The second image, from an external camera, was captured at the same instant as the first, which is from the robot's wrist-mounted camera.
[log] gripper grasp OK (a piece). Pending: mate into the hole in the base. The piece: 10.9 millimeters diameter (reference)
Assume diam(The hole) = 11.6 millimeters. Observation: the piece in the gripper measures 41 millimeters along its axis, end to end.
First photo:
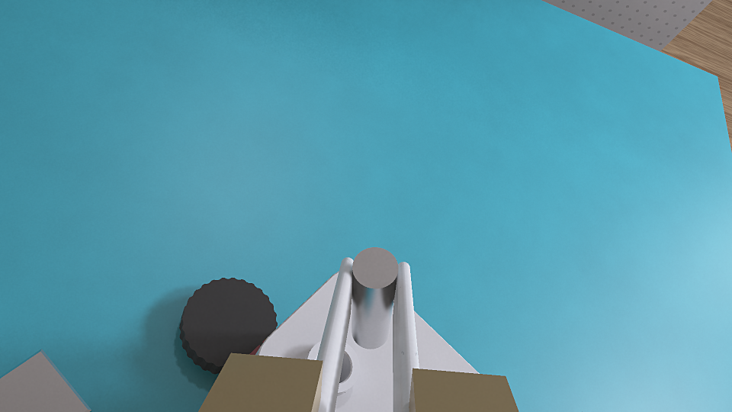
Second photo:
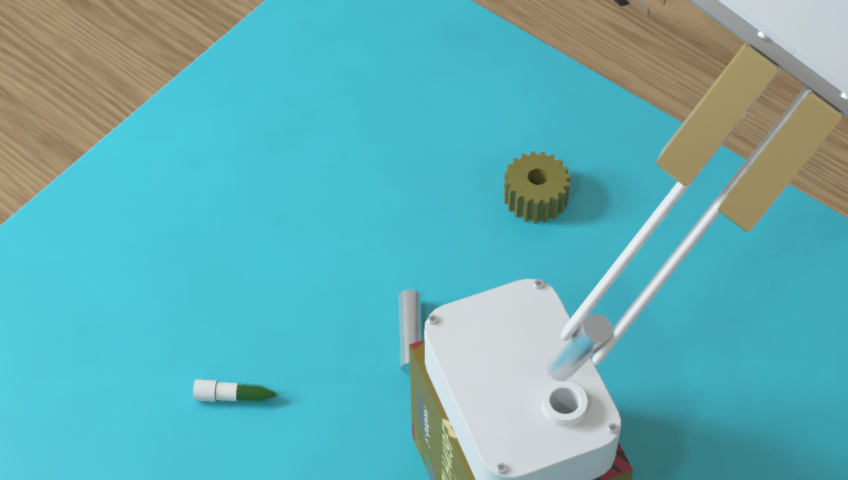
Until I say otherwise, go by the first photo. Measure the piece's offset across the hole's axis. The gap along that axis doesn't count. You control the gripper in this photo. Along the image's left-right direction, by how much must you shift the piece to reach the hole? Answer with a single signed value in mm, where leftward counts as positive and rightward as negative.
+2.9 mm
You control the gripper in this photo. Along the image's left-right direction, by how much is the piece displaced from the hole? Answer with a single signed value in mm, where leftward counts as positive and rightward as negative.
-2.9 mm
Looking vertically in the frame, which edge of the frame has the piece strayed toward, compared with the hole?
The top edge
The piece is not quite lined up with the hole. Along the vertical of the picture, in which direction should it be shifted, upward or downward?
Downward
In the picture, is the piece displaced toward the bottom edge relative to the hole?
No
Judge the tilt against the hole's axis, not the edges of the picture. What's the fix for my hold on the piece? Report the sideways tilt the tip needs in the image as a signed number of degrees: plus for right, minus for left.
-18°
